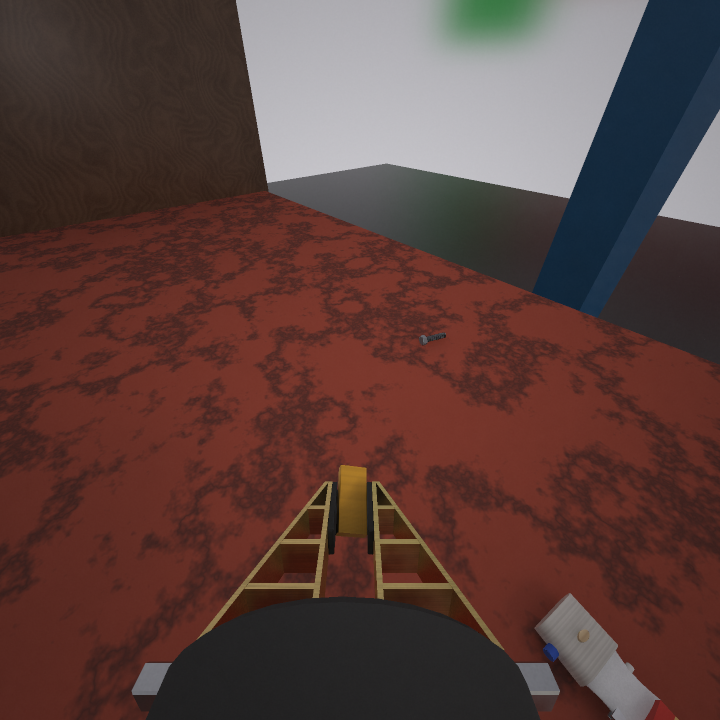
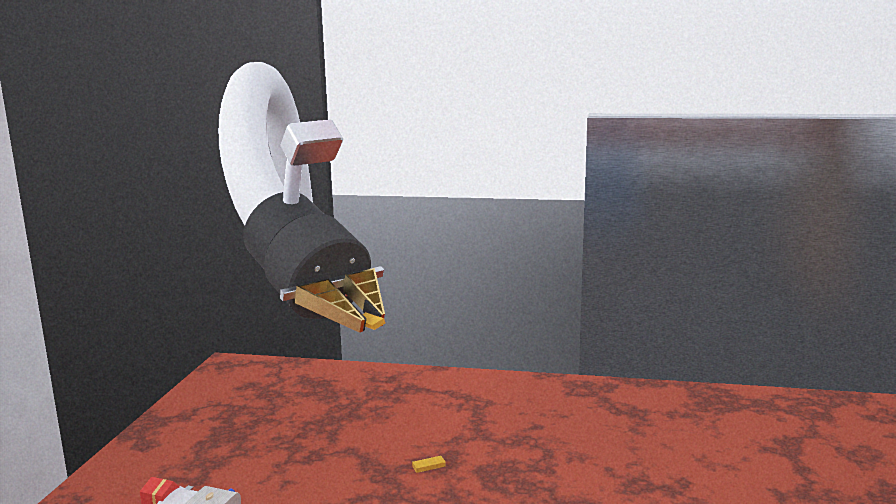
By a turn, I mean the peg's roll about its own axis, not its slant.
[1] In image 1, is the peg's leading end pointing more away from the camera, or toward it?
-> away
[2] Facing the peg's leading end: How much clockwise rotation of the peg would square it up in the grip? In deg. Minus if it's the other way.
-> +15
